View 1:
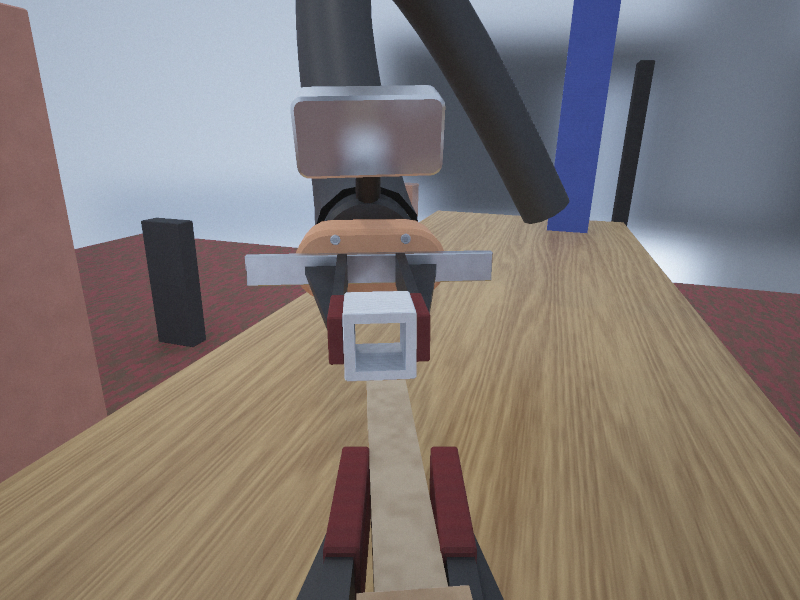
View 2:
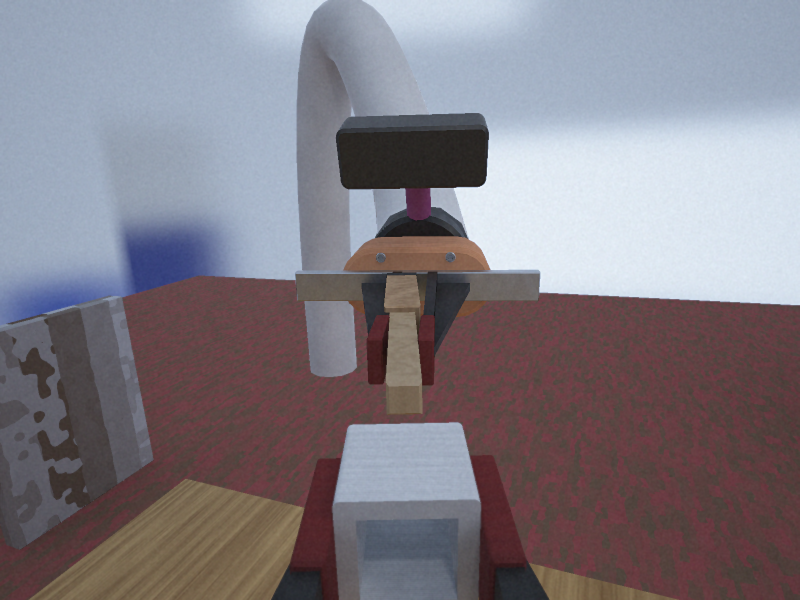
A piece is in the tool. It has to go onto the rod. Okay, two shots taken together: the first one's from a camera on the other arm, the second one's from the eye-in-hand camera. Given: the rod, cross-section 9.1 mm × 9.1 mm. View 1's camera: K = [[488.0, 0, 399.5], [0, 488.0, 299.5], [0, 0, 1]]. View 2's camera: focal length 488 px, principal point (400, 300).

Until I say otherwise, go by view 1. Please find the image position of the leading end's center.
(380, 347)

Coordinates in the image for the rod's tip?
(385, 396)

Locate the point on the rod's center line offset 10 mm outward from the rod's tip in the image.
(383, 377)

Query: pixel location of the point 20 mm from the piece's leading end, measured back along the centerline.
(377, 324)

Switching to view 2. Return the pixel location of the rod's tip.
(404, 399)

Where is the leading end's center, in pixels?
(405, 472)

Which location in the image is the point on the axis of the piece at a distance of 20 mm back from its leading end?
(407, 552)

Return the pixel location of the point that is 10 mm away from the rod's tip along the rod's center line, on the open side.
(404, 420)

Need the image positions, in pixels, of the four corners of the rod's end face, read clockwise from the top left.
(388, 386), (419, 385), (419, 412), (389, 413)

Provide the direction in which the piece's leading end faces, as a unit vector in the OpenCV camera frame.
[0.00, -0.28, 0.96]

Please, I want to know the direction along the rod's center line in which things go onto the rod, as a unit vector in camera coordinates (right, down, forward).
[0.00, -0.28, 0.96]

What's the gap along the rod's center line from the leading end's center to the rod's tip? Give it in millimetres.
29.4 mm

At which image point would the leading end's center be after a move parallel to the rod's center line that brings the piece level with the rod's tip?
(404, 399)

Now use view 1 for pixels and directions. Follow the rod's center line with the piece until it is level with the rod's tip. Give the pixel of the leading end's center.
(385, 396)

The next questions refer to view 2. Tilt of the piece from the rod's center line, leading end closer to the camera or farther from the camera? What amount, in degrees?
0°
